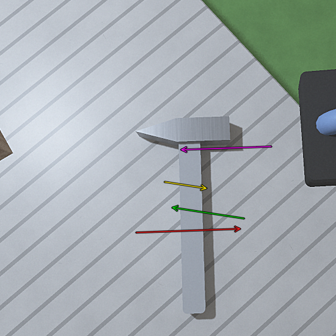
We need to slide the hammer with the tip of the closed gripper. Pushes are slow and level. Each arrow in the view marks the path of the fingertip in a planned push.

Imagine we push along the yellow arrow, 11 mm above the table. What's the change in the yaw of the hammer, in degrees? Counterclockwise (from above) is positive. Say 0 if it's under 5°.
36
